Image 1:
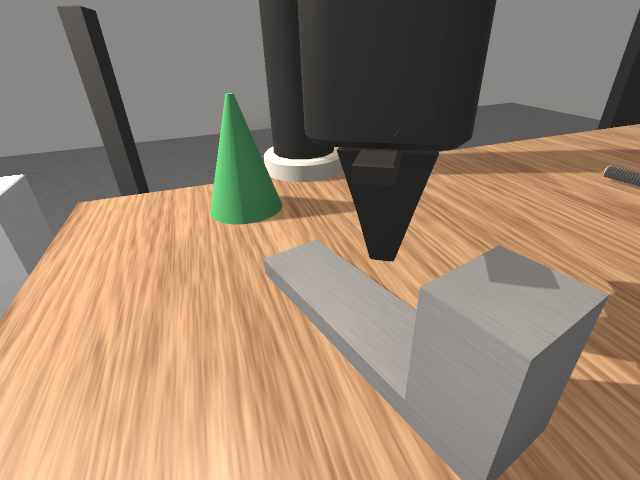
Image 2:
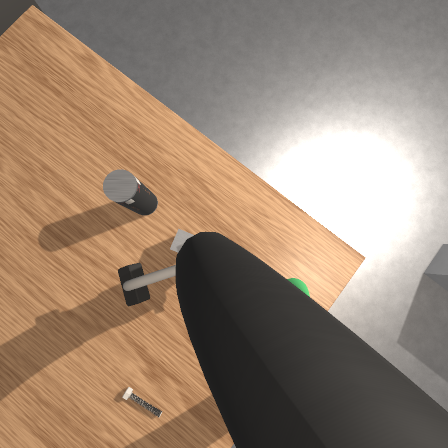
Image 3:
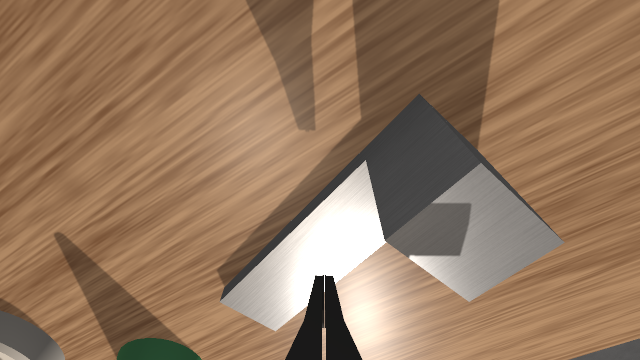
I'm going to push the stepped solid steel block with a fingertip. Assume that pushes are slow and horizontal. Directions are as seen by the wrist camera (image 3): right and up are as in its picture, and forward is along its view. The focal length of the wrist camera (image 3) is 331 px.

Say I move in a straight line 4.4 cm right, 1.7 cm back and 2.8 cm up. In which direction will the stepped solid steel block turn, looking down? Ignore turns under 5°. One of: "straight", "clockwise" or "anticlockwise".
straight
